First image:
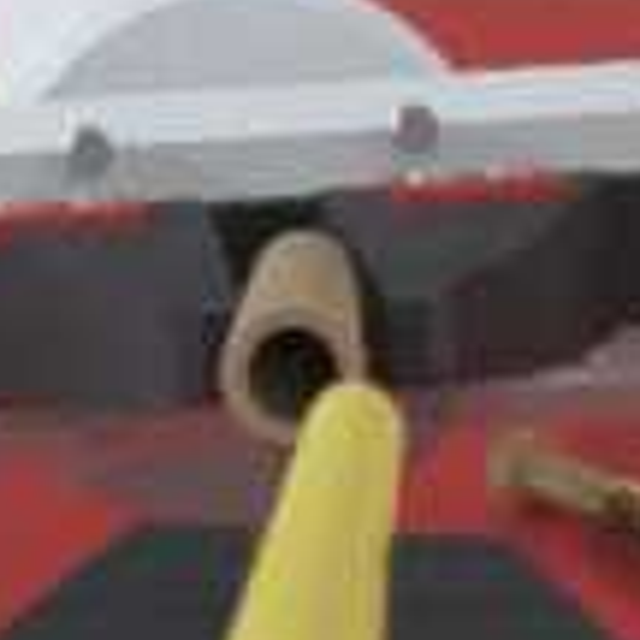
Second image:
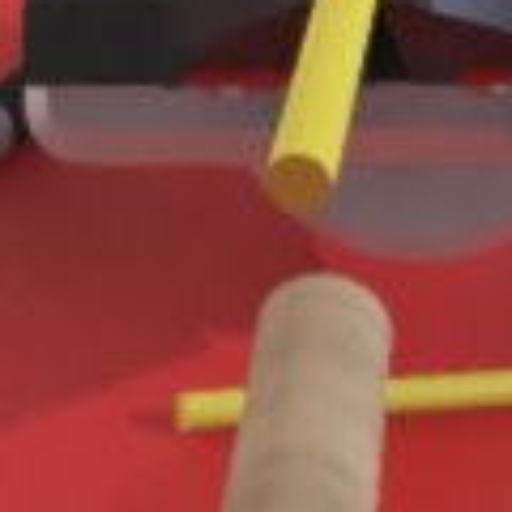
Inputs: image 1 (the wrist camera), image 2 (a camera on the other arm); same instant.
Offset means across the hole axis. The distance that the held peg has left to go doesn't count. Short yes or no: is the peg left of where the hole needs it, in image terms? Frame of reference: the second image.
Yes
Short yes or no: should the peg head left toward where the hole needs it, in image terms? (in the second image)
No
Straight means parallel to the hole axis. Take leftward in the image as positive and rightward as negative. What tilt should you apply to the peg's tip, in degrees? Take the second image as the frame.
-2.4°
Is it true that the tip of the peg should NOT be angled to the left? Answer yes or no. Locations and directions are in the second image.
yes
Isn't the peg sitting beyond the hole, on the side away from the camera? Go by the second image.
Yes
